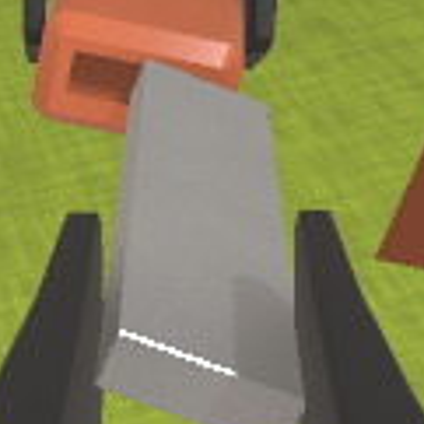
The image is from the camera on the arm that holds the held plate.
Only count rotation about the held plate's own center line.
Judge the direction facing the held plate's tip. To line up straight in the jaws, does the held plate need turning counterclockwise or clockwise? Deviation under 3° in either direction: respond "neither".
clockwise
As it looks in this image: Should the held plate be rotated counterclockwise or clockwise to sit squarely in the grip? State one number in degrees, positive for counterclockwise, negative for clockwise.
23
